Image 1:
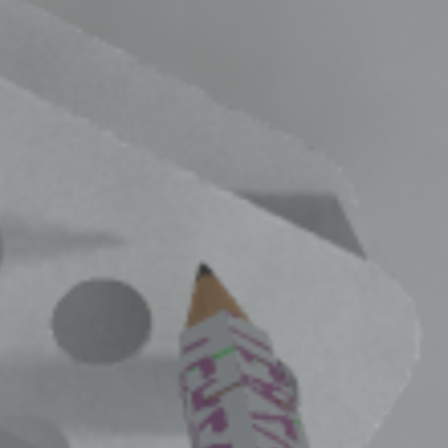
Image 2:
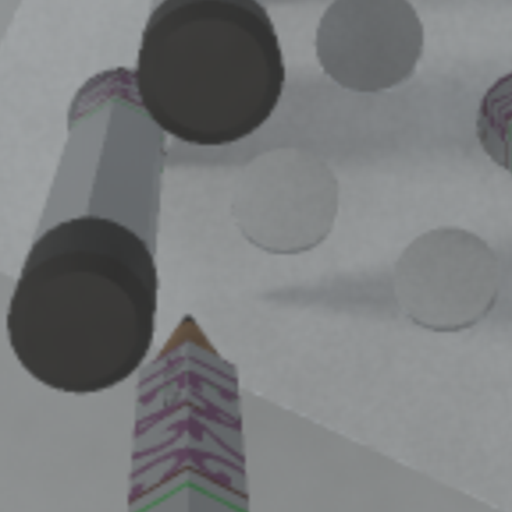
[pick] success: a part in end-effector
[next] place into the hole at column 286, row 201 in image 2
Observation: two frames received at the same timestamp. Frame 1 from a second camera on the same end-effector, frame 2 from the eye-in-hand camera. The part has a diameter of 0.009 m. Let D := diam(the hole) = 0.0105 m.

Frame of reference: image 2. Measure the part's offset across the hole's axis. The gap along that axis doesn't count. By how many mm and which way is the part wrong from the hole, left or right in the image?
10.0 mm left
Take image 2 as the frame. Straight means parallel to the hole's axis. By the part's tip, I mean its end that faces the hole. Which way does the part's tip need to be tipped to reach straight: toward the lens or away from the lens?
Toward the lens, by 1.5°.
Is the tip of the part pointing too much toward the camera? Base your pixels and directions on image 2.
No
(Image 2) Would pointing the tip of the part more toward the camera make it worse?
No
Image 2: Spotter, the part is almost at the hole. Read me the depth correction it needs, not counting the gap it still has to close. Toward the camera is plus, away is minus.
+8.5 mm
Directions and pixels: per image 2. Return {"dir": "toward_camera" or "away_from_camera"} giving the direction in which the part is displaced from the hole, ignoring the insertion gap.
{"dir": "away_from_camera"}
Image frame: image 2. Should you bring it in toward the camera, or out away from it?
In toward the camera
